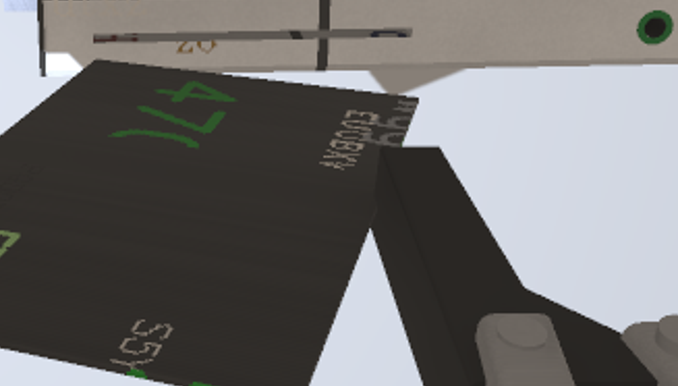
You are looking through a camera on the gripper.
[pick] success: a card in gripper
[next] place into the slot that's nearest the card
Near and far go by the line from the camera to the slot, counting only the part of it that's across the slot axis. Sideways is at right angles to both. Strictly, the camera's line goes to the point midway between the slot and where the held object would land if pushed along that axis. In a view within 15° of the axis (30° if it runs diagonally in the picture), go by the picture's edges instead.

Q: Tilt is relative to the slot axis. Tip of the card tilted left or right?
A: Right
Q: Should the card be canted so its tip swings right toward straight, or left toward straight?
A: Left
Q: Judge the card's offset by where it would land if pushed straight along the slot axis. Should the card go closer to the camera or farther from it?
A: Closer
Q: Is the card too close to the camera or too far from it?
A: Too far
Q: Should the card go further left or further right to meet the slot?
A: right
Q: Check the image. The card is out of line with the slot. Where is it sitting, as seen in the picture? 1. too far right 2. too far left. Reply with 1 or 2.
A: 2
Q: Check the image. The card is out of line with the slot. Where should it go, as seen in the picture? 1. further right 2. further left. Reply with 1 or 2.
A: 1
